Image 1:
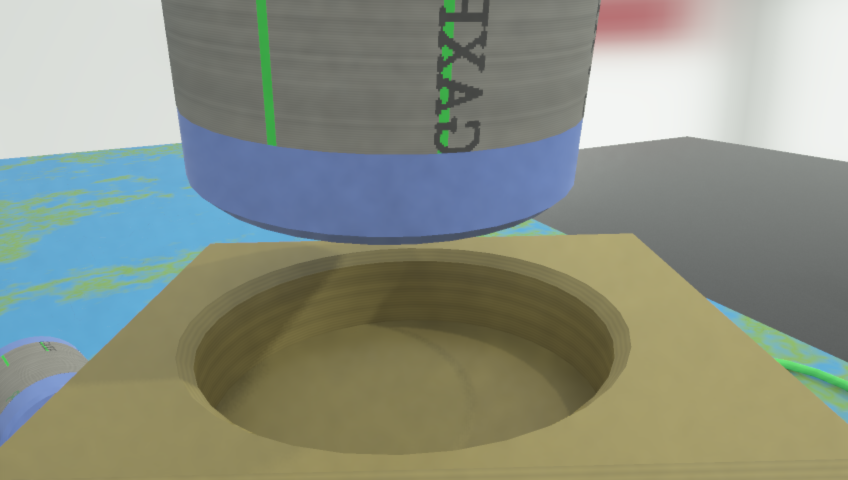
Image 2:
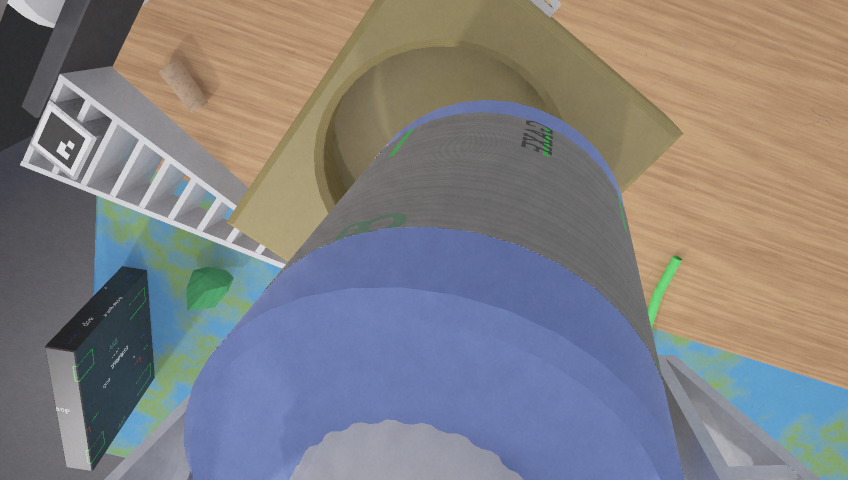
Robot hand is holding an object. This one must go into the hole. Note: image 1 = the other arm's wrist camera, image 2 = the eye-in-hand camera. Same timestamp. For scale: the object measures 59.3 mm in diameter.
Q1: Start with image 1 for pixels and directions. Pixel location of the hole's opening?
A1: (405, 317)
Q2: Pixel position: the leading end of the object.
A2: (384, 169)
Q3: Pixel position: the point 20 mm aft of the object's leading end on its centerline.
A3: (385, 39)
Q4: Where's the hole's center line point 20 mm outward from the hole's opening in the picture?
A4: (400, 187)
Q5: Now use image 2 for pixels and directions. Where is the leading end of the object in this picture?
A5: (488, 227)
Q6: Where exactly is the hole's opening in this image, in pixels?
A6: (440, 171)
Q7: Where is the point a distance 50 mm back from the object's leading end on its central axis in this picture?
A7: (454, 363)
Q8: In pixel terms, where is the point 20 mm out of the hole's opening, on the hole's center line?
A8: (436, 205)
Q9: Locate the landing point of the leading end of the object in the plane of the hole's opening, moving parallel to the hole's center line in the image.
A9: (486, 191)
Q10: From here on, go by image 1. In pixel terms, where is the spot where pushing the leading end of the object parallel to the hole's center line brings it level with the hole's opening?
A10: (389, 285)
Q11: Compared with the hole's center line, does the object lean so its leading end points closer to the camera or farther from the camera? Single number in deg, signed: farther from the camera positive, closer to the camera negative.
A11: 7.7
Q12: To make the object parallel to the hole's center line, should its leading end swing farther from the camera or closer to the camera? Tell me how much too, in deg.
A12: closer, 7.7°
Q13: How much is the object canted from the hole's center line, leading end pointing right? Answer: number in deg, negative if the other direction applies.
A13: -2.6
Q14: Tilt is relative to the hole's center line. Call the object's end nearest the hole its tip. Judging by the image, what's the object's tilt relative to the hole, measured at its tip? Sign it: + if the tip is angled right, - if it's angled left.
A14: -2.6°
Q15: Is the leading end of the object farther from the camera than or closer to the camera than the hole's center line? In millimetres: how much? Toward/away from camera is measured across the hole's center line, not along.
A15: farther, 12.7 mm
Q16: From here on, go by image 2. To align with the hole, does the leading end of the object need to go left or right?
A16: left
